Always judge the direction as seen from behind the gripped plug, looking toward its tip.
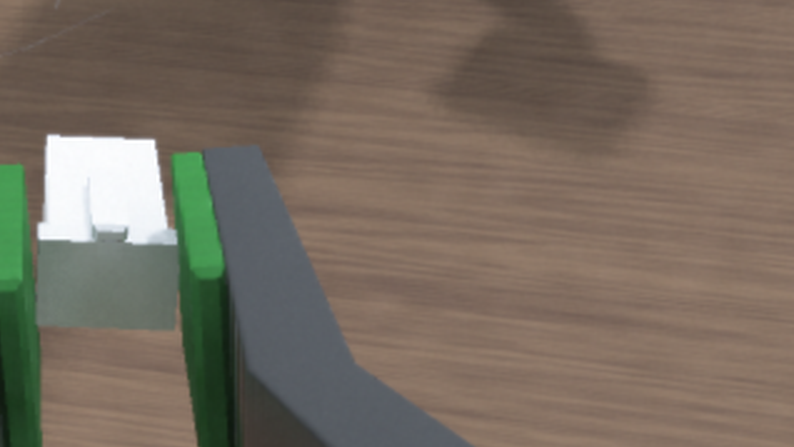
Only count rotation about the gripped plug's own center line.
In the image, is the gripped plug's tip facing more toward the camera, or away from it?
Away

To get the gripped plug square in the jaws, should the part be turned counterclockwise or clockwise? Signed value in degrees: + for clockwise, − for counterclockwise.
-6.8

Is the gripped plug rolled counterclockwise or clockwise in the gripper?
Clockwise
